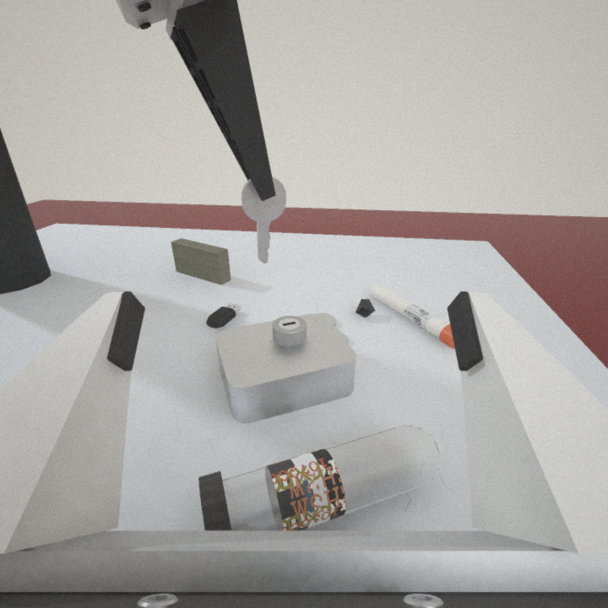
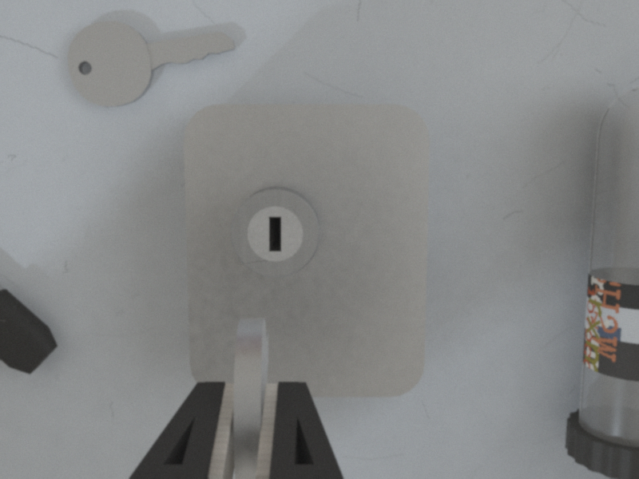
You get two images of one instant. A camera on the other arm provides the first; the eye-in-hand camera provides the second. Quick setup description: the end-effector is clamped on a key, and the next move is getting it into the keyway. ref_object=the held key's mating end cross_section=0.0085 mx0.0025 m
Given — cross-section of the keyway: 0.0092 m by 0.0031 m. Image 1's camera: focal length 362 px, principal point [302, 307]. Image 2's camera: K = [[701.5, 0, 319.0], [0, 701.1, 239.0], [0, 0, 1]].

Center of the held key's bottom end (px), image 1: [265, 262]
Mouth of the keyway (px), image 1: [289, 323]
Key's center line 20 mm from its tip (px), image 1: [264, 230]
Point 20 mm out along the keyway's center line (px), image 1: [288, 297]
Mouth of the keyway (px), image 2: [275, 234]
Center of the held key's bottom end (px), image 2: [262, 338]
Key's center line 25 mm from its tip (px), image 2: [256, 377]
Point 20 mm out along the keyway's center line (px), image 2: [269, 246]
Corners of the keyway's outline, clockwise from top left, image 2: [268, 216], [281, 216], [281, 251], [269, 251]
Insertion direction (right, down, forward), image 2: [0.00, -0.15, 0.99]
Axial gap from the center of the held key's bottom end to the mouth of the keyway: 46.2 mm
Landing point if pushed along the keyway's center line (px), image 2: [276, 288]
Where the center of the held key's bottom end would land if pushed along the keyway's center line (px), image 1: [268, 327]

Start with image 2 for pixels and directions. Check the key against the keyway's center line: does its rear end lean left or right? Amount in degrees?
Right, 2 deg

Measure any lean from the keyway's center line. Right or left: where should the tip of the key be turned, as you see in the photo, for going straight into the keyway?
right

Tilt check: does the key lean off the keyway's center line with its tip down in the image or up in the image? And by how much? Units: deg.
Down, 2 deg

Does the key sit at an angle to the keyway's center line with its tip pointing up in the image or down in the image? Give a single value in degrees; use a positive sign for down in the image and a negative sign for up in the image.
2

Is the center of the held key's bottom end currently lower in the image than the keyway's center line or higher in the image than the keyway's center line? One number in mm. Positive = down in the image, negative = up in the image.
14.4

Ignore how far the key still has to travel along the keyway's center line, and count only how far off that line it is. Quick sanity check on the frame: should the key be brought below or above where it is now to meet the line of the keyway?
Above
